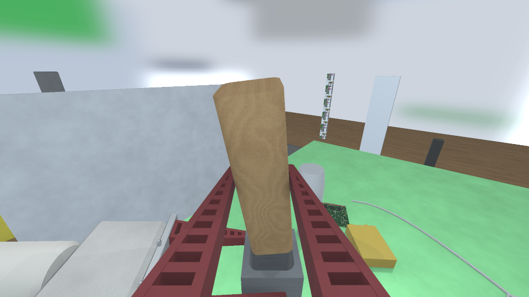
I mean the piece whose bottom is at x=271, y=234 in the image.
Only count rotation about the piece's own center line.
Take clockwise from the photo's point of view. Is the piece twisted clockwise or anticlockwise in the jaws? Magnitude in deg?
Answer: anticlockwise, 1°
